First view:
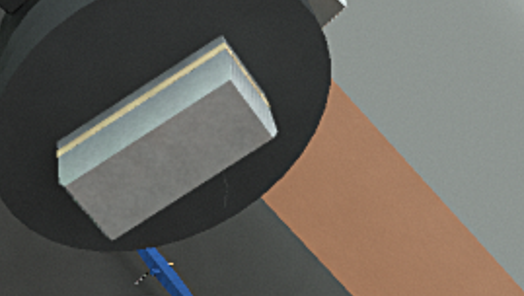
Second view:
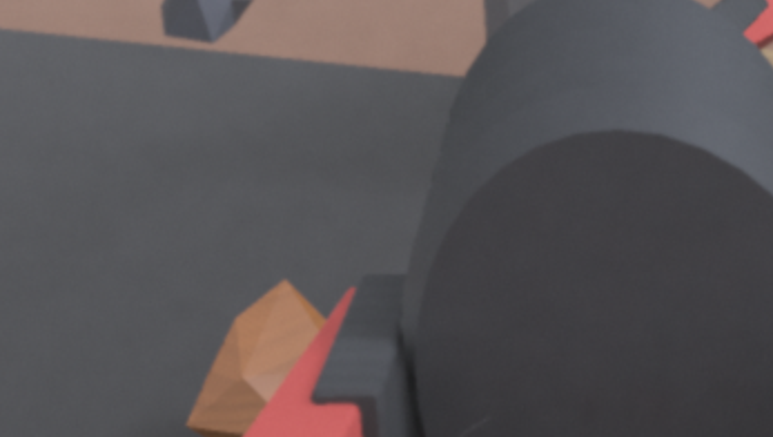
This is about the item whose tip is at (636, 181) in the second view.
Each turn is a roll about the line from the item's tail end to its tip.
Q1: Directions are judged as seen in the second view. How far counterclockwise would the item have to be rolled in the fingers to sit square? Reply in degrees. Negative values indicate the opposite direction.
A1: -11
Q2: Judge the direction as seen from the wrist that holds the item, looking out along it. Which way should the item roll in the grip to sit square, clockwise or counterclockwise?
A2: Clockwise
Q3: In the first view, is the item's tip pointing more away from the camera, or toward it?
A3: Toward
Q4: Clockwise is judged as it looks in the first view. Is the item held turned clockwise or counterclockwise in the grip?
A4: Clockwise
